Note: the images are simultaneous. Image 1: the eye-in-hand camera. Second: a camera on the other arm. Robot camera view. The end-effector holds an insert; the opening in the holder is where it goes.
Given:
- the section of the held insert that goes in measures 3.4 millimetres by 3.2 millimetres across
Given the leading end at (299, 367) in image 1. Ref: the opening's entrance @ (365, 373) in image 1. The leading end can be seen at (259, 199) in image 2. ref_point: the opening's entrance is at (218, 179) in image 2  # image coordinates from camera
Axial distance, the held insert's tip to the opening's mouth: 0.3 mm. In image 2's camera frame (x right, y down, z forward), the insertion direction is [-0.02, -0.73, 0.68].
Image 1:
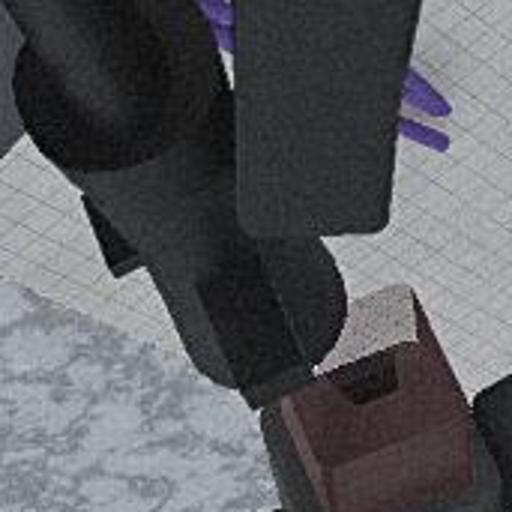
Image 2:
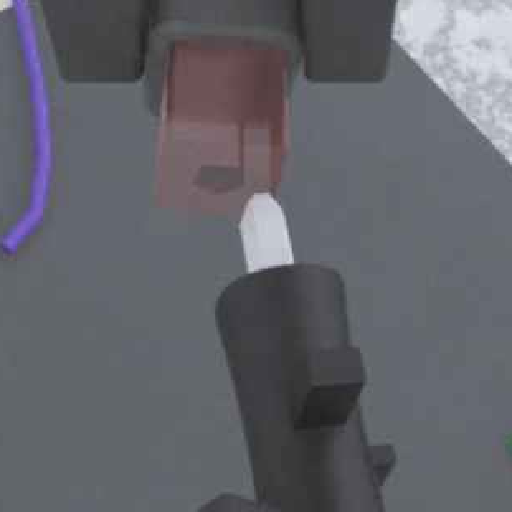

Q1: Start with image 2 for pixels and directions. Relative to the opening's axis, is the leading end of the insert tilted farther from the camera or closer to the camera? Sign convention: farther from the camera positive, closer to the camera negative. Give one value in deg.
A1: -1
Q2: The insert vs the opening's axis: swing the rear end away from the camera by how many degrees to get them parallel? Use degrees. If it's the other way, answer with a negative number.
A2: -1
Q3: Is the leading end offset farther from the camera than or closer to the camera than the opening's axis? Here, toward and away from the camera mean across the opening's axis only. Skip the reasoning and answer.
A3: Farther
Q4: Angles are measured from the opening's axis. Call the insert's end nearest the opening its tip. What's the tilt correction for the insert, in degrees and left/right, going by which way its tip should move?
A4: 9° right
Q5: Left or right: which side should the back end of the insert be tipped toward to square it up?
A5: Left
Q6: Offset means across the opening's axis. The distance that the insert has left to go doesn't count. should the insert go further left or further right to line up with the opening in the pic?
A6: further left
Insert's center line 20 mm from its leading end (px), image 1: (193, 197)
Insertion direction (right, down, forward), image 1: [0.12, 0.56, 0.82]
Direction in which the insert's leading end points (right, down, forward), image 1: [0.27, 0.50, 0.83]
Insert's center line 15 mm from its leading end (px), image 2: (297, 391)
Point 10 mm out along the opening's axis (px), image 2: (215, 303)
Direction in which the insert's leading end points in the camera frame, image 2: [-0.18, -0.74, 0.65]
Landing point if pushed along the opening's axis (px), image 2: (259, 196)
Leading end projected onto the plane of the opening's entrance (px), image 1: (299, 370)
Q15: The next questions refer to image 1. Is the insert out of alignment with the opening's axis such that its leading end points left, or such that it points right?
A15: Right
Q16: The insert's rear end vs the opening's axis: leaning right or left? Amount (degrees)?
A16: 9° left
